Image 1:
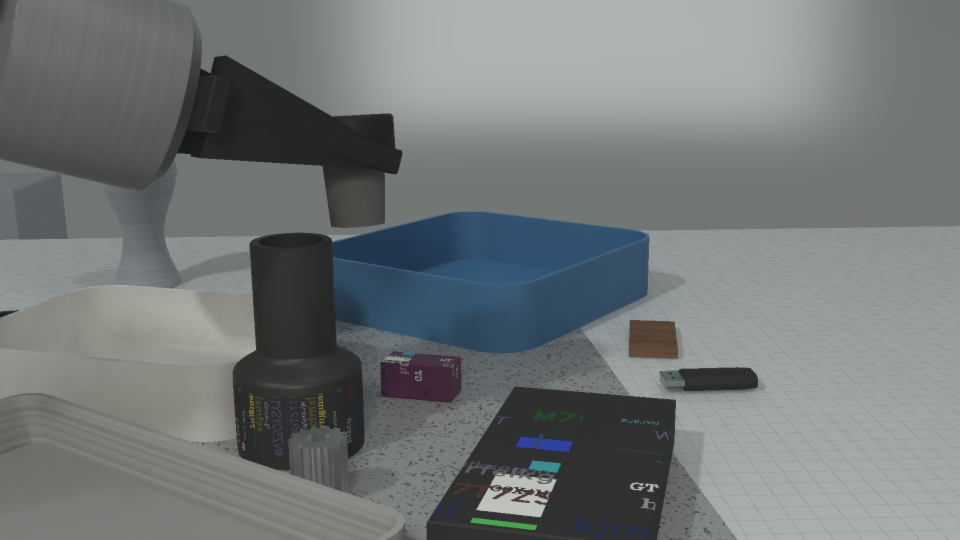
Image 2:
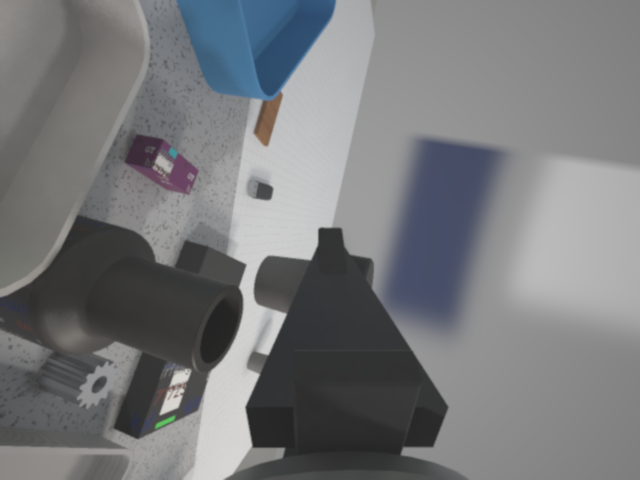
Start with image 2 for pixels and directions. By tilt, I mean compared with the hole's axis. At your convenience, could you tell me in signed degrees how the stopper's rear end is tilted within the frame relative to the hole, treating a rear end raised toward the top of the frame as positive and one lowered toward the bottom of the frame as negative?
+3°
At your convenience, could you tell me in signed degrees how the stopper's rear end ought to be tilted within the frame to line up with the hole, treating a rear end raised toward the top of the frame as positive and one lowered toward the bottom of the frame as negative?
-3°
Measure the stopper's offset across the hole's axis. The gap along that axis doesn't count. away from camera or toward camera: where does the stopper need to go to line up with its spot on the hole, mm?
toward camera, 19 mm
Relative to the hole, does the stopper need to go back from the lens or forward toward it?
Forward toward the lens, 19 mm.
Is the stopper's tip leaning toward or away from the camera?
It's leaning away from the camera.
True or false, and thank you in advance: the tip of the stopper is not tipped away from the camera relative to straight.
False
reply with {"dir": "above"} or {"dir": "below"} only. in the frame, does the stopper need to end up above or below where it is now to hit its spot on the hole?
{"dir": "below"}
